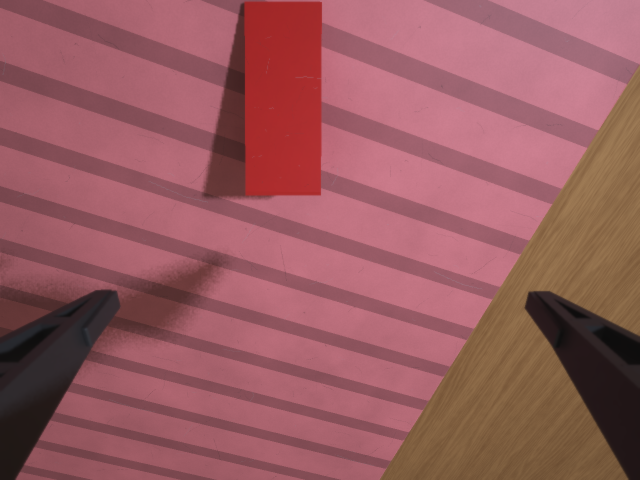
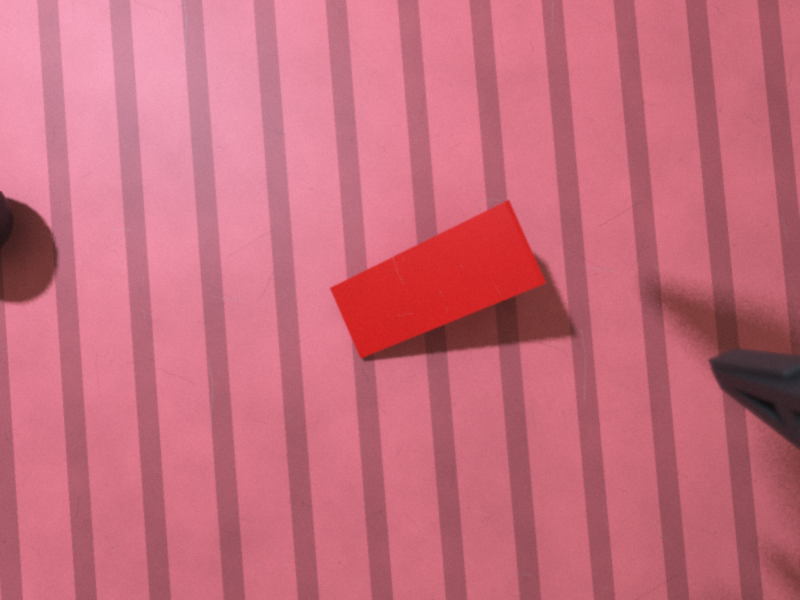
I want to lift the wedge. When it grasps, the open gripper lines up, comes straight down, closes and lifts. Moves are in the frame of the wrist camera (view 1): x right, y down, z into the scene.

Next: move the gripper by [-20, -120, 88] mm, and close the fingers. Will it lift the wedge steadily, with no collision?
No.

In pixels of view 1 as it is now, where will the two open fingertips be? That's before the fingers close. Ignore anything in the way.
[163, 18] and [395, 18]

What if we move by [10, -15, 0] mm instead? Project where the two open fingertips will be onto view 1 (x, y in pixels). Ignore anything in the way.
[155, 240] and [562, 241]
